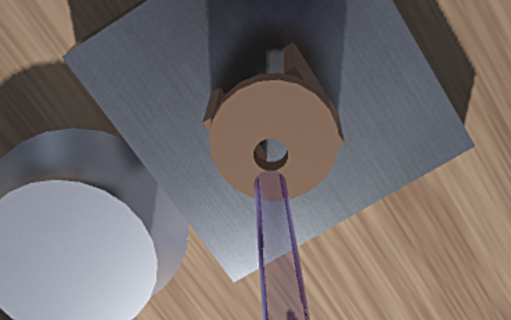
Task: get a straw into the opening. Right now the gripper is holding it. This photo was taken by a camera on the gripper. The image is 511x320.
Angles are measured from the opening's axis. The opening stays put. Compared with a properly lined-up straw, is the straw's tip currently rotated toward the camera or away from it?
The tip is rotated 2° away from the camera.
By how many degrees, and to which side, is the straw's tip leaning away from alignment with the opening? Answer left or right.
3 degrees, left
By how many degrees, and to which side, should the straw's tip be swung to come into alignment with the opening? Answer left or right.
3 degrees, right
